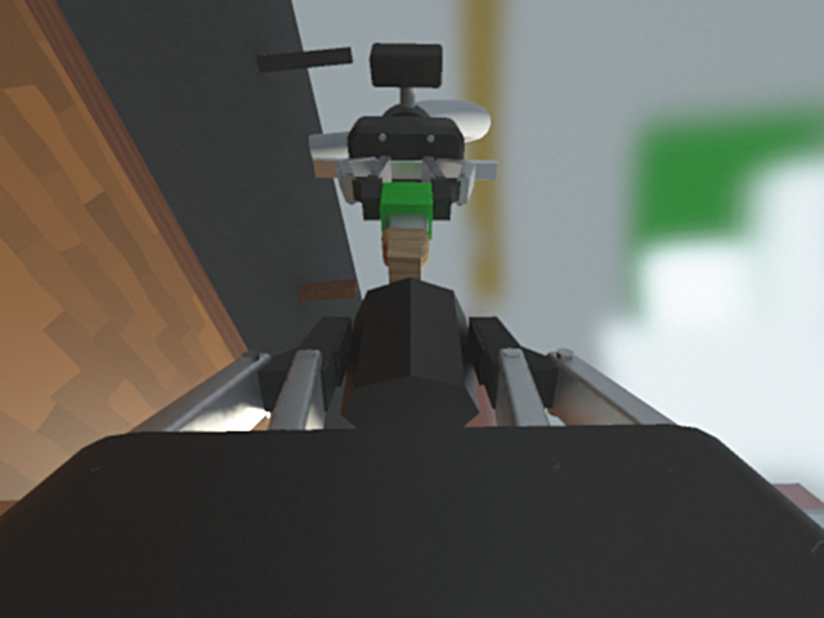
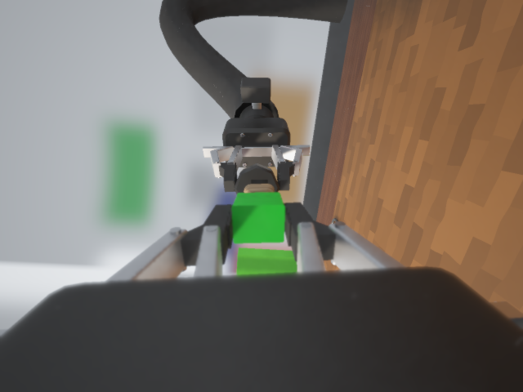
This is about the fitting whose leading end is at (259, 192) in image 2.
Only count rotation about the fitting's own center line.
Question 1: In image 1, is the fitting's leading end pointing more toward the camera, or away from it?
toward
